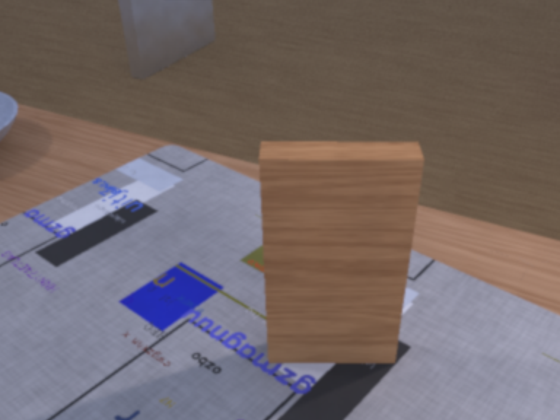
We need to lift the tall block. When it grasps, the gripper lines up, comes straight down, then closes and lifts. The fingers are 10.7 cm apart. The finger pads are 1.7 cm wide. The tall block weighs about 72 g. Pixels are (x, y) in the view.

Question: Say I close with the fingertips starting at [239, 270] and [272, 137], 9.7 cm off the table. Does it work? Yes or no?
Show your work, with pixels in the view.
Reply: Way in: clear.
The fingers overlap it by 2.3 cm from their tips.
Width at the pads: 1.5 cm
Once gripped, the pads press on it head-on.
Weight: about 72 g
Center of mass: [335, 264], 3.1 cm horizontally from the middle of where it's gripped
The pads can hold that.
Answer: Yes
